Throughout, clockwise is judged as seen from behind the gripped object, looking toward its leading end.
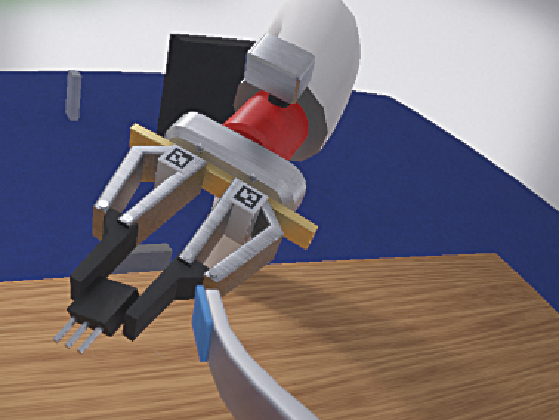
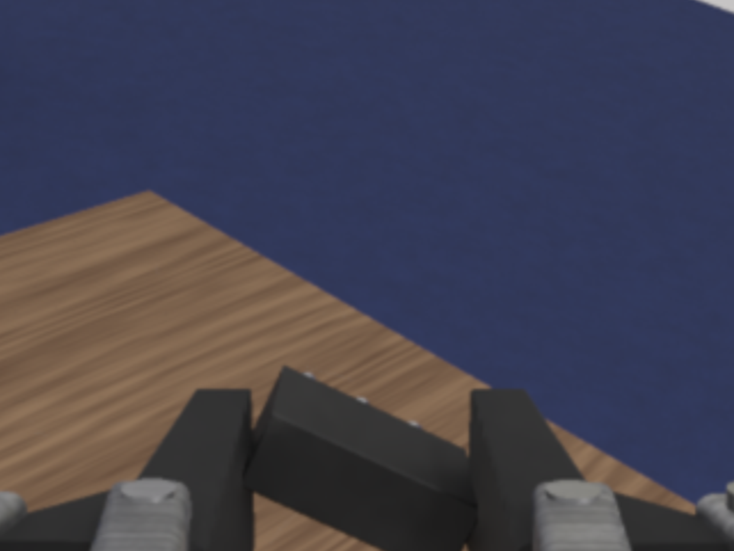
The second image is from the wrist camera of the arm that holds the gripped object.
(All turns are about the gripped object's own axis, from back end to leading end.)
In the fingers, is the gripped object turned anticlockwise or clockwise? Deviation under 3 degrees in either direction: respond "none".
Clockwise
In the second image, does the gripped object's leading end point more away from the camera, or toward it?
Away
